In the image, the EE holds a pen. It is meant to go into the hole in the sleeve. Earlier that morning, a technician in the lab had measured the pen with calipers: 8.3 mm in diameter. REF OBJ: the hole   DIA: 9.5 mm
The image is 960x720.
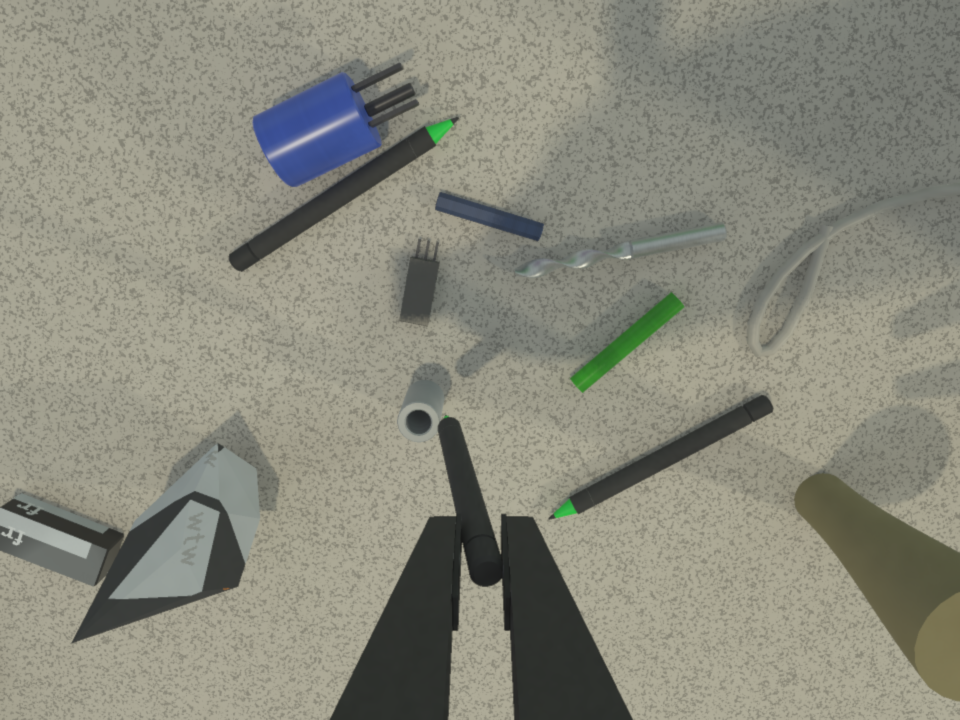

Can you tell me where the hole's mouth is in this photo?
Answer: [418, 422]
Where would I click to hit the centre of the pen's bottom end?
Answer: [445, 415]
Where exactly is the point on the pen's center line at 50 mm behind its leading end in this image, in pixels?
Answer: [461, 473]
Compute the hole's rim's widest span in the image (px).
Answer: 26 px
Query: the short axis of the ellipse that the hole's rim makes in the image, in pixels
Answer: 24 px
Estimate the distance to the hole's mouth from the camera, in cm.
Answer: 26.0 cm
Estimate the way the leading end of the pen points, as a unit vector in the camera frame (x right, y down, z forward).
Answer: [-0.14, -0.28, 0.95]
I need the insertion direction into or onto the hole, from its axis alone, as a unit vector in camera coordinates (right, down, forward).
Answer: [0.00, -0.24, 0.97]
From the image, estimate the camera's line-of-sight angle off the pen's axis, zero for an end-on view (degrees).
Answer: 21°
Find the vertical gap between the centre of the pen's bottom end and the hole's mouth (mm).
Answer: 2.1 mm
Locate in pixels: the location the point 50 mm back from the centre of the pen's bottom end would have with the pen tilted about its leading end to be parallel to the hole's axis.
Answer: [437, 468]
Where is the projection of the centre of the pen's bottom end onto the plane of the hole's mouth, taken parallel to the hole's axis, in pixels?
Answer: [446, 414]
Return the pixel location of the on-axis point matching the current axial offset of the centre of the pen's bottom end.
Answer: [418, 424]
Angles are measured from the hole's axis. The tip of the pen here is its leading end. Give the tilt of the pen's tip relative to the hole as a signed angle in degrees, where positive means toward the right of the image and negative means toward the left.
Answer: -8°
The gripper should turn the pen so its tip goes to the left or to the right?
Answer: So the tip goes to the right.
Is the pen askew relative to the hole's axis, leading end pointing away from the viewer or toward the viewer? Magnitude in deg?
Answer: 0°
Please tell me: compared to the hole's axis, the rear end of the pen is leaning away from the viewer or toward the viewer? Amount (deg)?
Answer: 0°
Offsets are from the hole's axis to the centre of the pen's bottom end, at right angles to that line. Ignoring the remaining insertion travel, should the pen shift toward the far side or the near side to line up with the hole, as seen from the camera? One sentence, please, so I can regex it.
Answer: It should shift toward the far side.
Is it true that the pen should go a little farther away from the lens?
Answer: Yes
